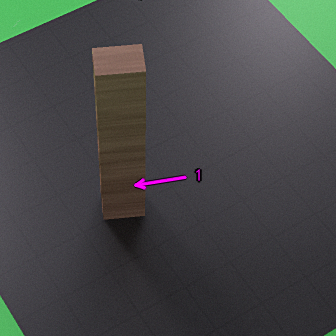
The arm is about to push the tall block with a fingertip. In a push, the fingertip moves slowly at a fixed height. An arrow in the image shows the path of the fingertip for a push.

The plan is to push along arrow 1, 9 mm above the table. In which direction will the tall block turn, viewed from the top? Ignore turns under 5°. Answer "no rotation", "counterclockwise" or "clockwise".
counterclockwise
